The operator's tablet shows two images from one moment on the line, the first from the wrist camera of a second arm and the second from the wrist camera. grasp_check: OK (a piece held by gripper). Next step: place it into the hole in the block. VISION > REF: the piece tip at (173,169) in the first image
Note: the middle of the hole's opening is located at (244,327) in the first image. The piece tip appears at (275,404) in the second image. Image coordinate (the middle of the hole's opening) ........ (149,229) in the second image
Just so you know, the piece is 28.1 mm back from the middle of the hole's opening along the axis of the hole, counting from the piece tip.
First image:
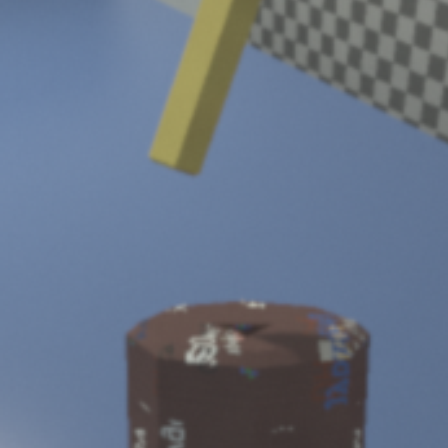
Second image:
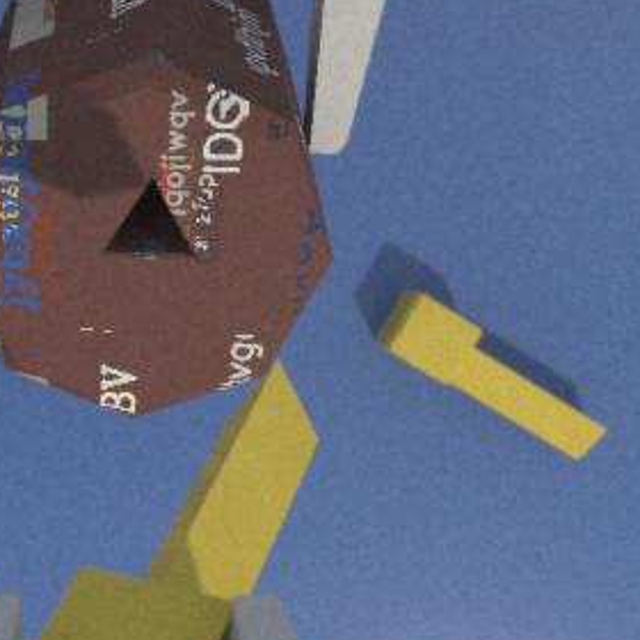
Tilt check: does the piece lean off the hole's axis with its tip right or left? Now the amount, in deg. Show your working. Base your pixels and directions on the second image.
Tip at (275,404)
30 mm back along its center line: (185,585)
If it were straight, that would be at (302,595)
The difference has a component of 115.5 px left
At about 11.45 px/mm, that's 115.5 / 11.45 = 10.1 mm
Its rear end leans asin(10.1 / 30) = 20° that way, so its tip points right
=> 20° right
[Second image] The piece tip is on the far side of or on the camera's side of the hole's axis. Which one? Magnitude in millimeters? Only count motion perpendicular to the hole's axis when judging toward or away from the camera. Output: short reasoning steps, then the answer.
The second image: tip at (275,404), hole at (149,229)
The first image: tip at (173,169), hole at (244,327)
Let g be the gap along the axis, d the offset away from the second image's camera, and s the offset to the right in the second image
s ≈ 12.0 mm
In the second image it looks 17.5 mm out along the axis: 0.44 g + 0.89 d - 0.07 s = 17.5
In the first image it looks 28.2 mm out along the axis: 0.97 g + 0.23 d - 0.05 s = 28.2
Solving: g = 28.1 mm, d = 6.7 mm
=> 6.7 mm to the far side
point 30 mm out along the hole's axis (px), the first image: (246,158)
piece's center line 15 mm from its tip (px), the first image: (201,87)
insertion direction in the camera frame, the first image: [0.00, 0.97, 0.22]
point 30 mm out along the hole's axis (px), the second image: (153,370)
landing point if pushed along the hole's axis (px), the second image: (257,271)
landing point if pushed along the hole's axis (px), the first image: (174,321)
